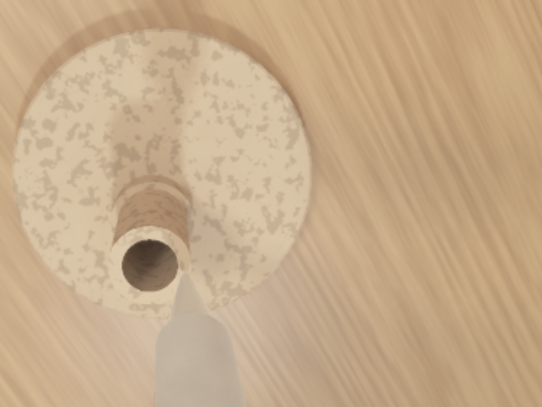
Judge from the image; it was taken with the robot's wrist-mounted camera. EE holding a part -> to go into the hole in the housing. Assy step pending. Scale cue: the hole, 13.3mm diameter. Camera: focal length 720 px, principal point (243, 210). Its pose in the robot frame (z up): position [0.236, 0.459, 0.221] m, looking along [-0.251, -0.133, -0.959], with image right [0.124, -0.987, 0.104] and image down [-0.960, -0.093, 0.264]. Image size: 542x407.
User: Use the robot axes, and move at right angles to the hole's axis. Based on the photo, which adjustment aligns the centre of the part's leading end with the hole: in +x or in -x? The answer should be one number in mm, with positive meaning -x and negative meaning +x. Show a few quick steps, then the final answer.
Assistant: Move right ≈ -8.3 mm, along [0.11, -0.99, 0.00]
Move away from the camera ≈ -2.0 mm, along [-0.99, -0.11, 0.00]
x: -8.3 × 0.11 + -2.0 × -0.99 = 1.1 mm
Final answer: -1.1

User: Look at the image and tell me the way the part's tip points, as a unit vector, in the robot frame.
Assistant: [0.00, 0.01, -1.00]

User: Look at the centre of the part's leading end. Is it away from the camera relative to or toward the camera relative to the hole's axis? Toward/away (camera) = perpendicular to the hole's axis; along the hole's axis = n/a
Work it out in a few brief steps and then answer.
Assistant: Tip at (185, 277), hole at (150, 265)
Gap along the axis ≈ 3.0 mm
Pushed straight in, it lands at (185, 273)
Its miss has a component of 8.0 px away from the camera
Scale that way ≈ 3.95 px/mm
Offset = 8.0 / 3.95 = 2.0 mm
Final answer: away

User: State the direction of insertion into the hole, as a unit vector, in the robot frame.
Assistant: [0.00, 0.00, -1.00]
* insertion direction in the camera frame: [-0.10, -0.26, 0.96]
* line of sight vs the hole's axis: 20°
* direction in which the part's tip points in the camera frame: [-0.12, -0.27, 0.96]
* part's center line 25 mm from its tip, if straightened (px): (188, 321)
